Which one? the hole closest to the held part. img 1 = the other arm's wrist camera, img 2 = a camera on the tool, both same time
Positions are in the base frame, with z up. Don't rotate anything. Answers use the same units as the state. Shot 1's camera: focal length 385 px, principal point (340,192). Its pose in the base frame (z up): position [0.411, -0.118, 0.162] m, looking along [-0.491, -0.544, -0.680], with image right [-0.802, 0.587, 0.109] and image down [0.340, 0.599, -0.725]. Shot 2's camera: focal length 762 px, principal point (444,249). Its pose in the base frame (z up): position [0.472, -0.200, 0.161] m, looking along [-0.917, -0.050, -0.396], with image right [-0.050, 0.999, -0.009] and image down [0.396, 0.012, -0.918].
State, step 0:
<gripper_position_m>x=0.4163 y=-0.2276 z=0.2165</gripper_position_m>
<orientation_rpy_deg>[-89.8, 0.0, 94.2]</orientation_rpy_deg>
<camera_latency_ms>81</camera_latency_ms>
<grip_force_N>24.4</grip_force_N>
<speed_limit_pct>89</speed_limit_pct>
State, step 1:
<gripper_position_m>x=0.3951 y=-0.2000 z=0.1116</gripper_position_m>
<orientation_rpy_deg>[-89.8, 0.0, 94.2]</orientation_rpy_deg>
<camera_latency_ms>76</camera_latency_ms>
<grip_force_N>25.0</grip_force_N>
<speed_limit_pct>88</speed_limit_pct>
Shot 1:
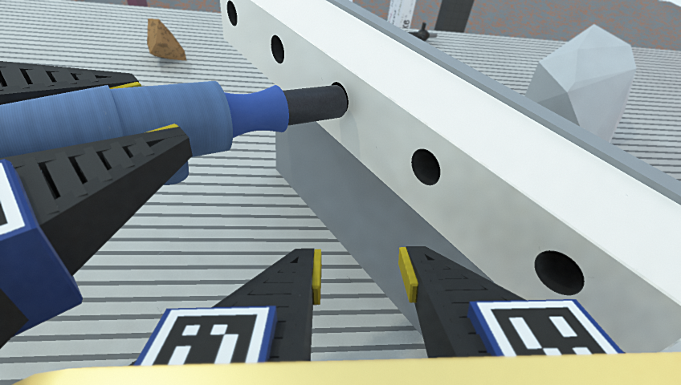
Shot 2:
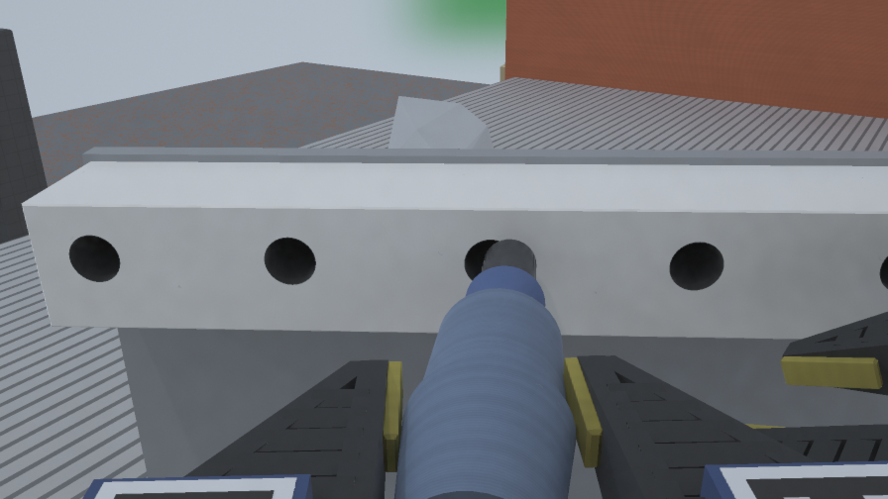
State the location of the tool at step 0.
x=0.4163 y=-0.2276 z=0.2165
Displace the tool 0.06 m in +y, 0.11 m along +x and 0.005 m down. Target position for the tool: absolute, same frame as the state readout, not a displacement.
x=0.5051 y=-0.1400 z=0.1066
